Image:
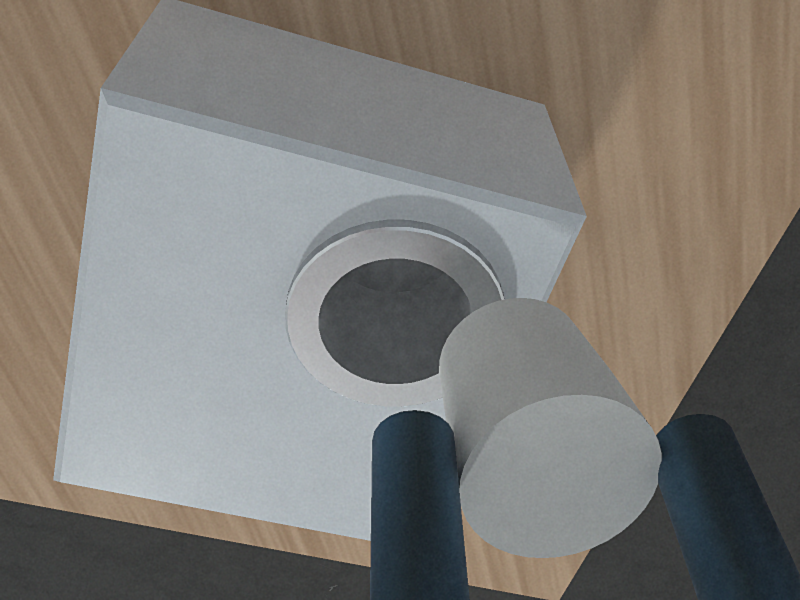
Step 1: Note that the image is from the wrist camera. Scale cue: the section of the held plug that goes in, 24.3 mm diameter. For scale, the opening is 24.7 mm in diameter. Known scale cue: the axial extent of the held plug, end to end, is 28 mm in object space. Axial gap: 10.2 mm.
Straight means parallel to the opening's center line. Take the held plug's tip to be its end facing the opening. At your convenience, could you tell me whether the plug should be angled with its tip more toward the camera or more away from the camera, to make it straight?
Toward
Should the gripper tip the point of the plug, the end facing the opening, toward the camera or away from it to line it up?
Toward the camera
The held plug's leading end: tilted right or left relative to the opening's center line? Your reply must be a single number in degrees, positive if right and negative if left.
-7
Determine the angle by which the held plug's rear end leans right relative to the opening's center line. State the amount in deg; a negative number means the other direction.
+7
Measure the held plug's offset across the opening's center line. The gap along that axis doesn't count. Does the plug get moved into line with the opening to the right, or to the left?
left
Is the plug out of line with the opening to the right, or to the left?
right
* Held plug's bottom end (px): (511, 362)
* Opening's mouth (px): (395, 324)
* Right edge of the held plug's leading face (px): (582, 350)
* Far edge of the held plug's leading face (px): (515, 420)
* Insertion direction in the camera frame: [-0.02, -0.56, 0.83]
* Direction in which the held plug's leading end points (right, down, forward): [-0.12, -0.47, 0.87]
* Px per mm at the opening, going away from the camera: 5.1
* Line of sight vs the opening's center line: 36°
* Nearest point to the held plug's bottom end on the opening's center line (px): (396, 363)
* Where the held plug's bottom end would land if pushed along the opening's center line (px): (503, 322)
